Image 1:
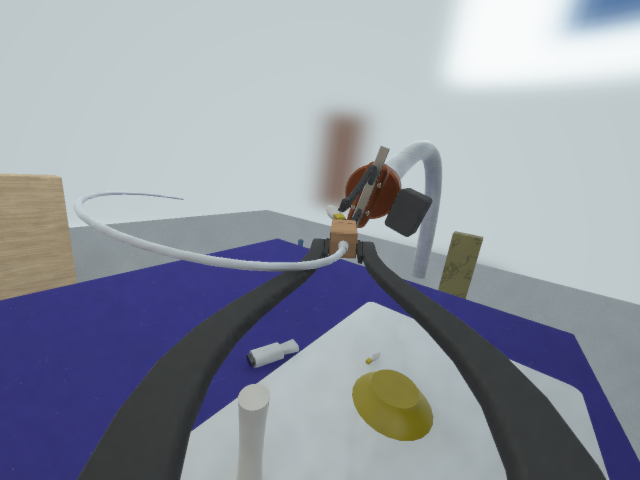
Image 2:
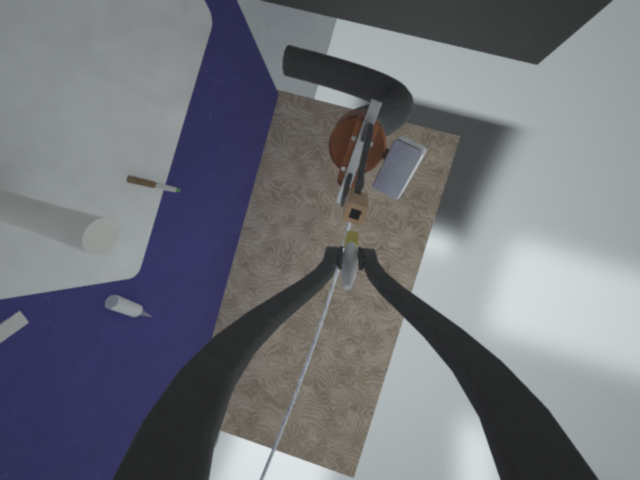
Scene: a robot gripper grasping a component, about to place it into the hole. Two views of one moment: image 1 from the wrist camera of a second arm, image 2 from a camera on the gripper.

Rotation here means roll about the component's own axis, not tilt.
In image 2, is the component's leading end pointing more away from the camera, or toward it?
Away
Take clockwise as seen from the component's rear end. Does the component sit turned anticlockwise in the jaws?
No
